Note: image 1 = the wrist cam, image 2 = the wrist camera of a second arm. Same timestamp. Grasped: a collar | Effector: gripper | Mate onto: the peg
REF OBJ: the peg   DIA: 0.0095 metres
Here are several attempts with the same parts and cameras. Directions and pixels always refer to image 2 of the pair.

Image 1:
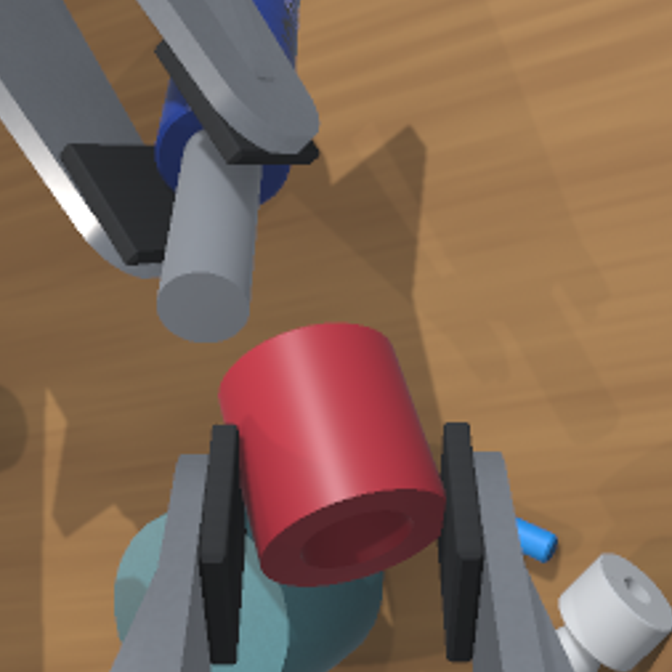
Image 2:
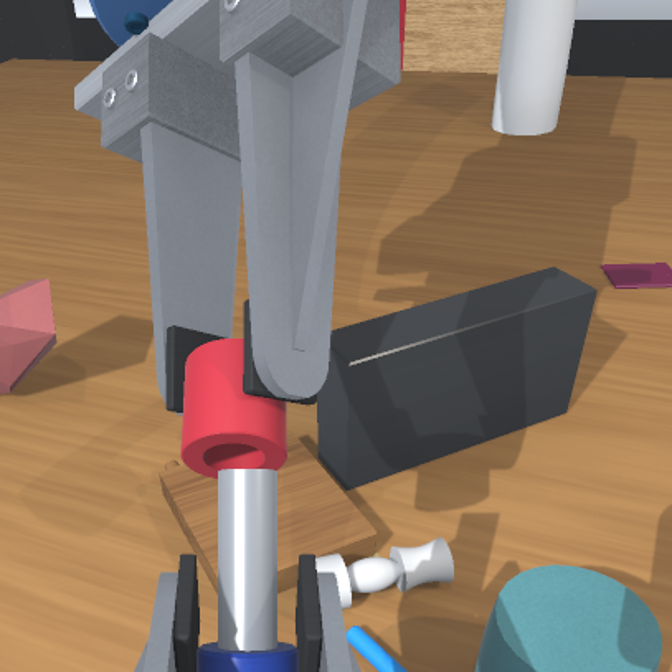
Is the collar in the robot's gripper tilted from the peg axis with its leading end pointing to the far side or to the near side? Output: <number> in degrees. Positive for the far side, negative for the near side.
-21.1

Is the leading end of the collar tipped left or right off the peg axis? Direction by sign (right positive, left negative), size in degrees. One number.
-0.6

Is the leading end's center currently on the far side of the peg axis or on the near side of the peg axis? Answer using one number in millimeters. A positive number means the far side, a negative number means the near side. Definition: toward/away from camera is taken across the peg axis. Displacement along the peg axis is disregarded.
+12
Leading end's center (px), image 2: (233, 458)

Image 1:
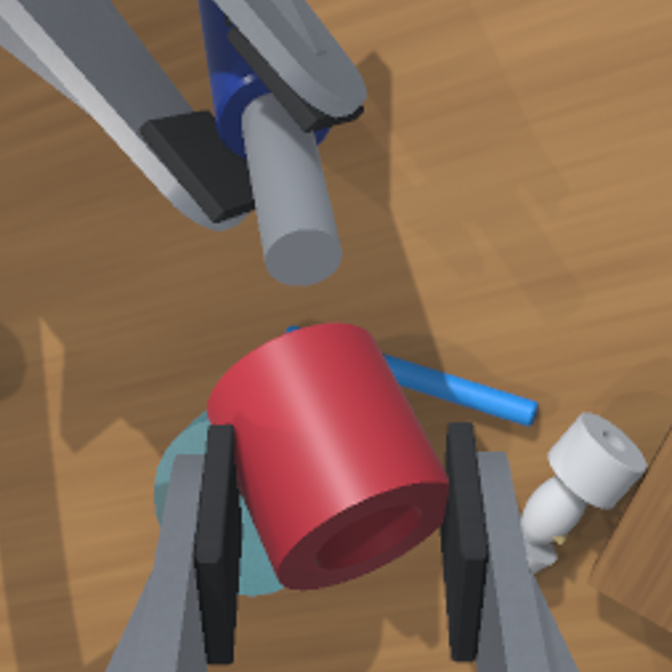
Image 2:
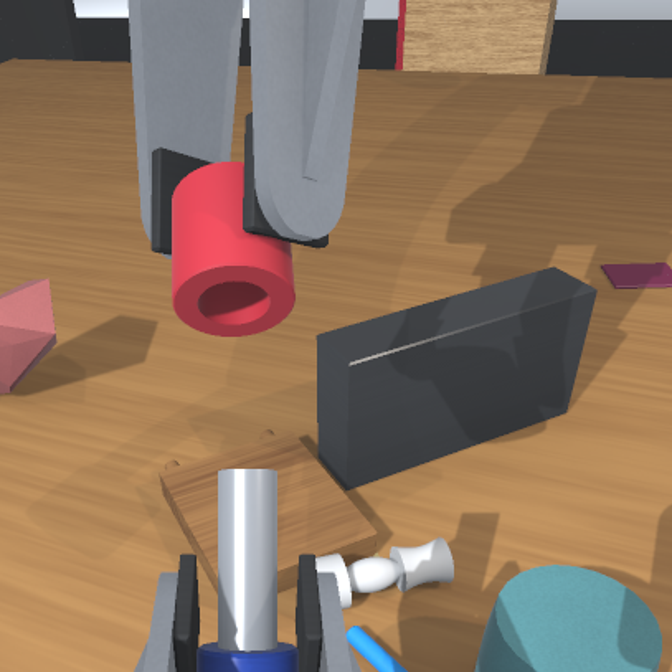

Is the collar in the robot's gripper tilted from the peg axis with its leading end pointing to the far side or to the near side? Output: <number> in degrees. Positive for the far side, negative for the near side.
-17.7

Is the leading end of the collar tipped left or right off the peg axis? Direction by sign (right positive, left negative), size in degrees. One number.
+2.4

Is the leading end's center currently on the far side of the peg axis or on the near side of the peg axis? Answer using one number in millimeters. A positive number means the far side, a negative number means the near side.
-8
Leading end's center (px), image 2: (234, 303)

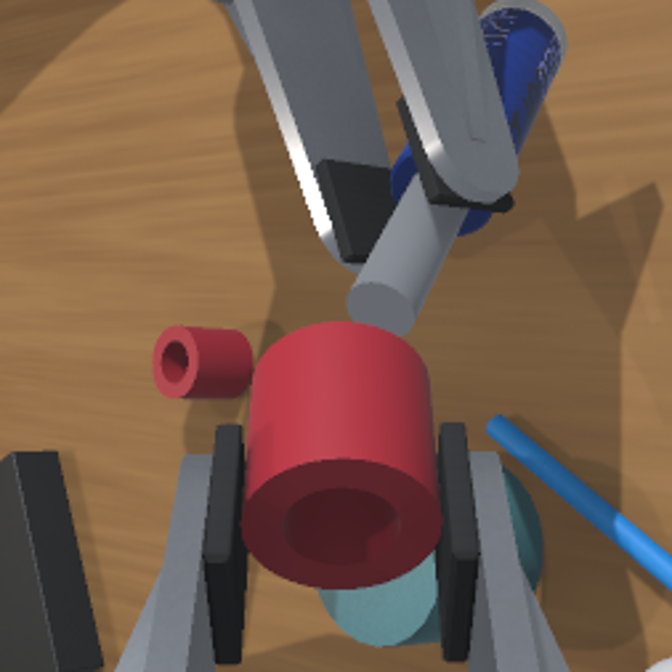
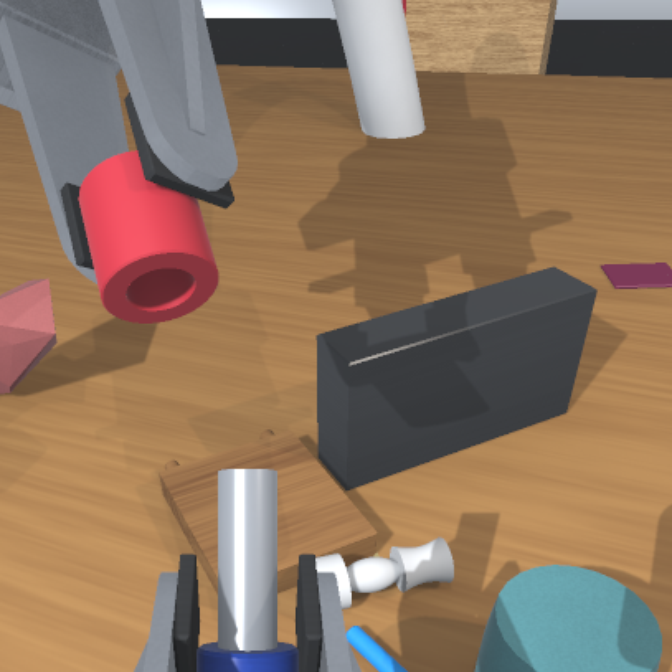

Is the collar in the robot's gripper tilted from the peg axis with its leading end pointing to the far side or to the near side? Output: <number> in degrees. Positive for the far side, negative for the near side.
-15.3

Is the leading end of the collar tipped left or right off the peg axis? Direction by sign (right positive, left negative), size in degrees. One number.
+13.7

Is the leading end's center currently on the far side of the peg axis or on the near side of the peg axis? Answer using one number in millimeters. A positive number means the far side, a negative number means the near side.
-5
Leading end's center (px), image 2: (161, 290)
